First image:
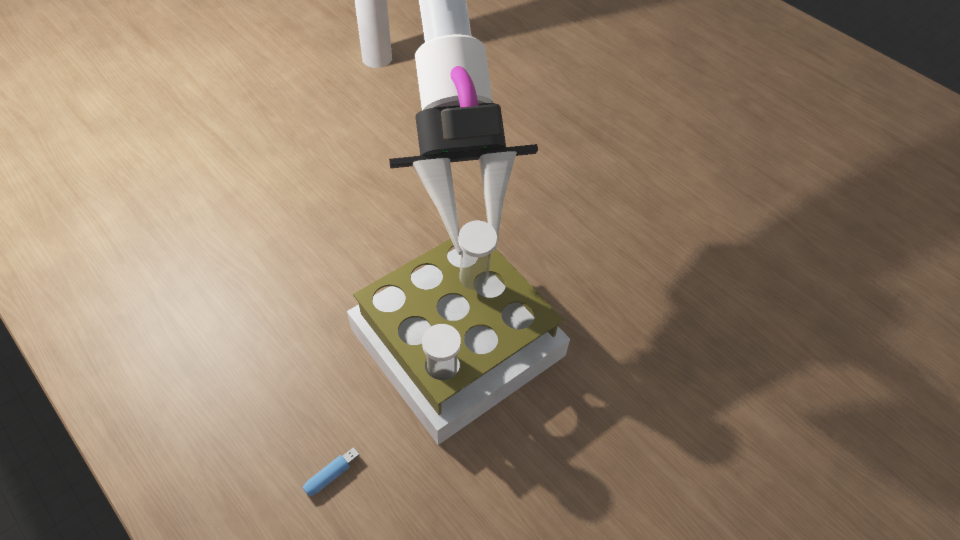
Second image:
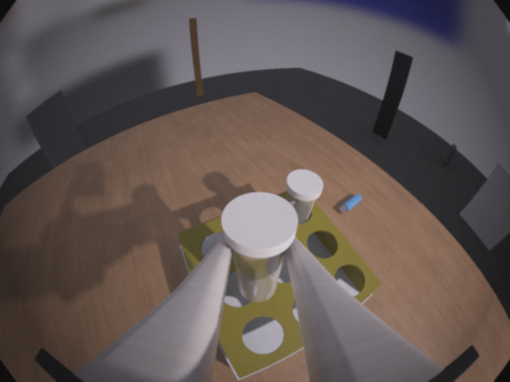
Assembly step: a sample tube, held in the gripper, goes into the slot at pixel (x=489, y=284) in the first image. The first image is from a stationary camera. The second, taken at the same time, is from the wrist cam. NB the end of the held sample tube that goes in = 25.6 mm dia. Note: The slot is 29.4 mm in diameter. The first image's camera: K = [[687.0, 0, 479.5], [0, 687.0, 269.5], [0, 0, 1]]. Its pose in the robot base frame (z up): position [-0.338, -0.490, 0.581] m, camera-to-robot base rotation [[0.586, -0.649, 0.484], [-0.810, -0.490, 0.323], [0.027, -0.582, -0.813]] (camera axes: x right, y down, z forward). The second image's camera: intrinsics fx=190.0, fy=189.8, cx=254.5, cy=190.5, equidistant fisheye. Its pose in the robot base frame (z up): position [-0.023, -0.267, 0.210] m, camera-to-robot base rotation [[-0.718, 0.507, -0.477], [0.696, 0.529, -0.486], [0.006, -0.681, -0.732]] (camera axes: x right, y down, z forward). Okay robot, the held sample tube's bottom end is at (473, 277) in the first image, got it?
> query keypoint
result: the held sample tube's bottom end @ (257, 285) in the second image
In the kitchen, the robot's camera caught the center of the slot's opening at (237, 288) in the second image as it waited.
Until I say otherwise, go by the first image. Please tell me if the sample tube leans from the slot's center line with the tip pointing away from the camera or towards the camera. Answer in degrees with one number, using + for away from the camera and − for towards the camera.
8

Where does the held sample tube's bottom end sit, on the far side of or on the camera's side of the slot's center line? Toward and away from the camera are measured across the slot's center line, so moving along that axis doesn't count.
Camera's side

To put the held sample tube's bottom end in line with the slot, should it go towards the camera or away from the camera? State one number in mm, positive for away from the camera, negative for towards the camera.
2.3

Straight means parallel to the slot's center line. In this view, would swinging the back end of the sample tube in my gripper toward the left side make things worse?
No

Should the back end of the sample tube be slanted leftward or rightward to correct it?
It should be slanted leftward.
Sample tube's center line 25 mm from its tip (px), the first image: (475, 264)
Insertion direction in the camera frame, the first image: [-0.03, 0.58, 0.81]
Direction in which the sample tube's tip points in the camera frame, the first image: [-0.05, 0.47, 0.88]
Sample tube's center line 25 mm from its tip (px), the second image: (258, 270)
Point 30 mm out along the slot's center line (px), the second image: (233, 277)
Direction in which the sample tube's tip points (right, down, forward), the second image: [0.00, 0.78, 0.63]
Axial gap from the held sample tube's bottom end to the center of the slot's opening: 12.4 mm
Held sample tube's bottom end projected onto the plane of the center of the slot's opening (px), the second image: (257, 289)
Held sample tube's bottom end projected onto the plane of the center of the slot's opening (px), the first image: (473, 285)
